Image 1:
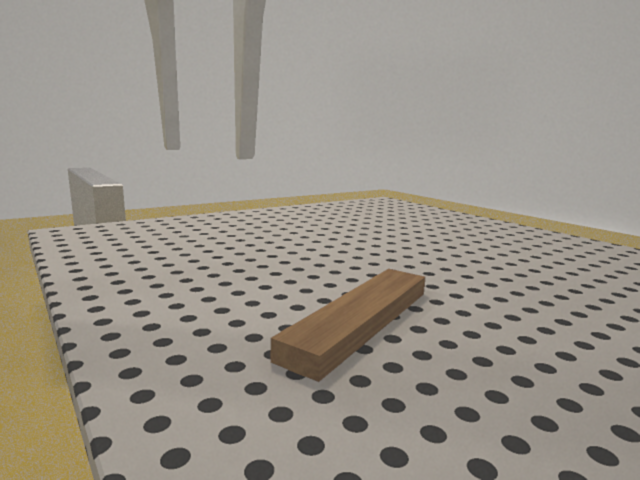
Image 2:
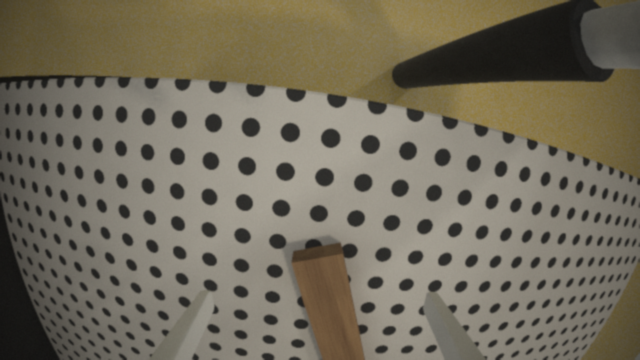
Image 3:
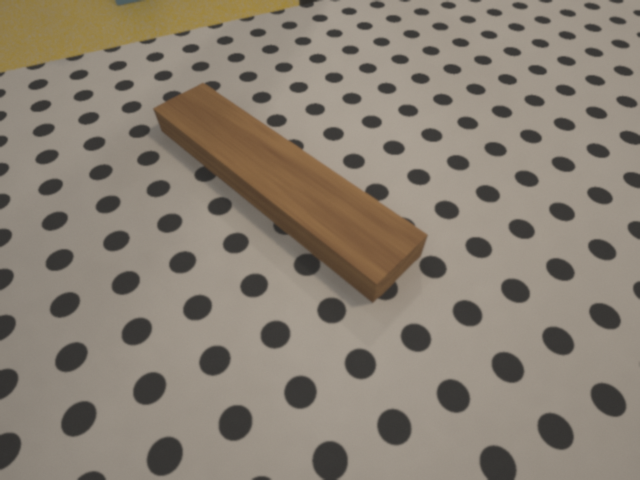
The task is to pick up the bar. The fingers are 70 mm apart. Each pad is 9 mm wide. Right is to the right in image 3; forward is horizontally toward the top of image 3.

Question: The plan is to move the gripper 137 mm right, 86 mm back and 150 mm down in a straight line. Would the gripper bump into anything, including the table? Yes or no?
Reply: Yes
